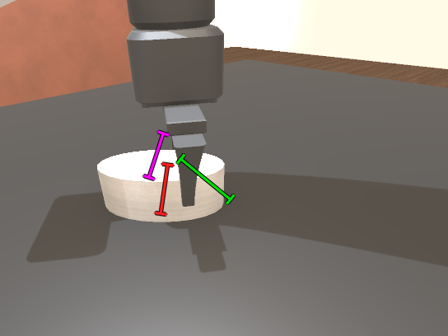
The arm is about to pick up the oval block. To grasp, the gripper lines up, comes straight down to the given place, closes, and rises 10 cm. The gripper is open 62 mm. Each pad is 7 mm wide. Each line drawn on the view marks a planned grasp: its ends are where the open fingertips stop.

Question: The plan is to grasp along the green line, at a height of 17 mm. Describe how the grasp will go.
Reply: It slips out as the fingers close.
